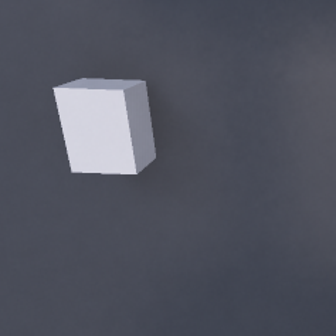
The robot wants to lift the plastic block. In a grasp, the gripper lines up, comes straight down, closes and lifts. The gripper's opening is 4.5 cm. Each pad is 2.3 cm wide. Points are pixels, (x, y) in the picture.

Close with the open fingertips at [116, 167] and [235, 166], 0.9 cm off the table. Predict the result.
A finger hits the plastic block on the way in.
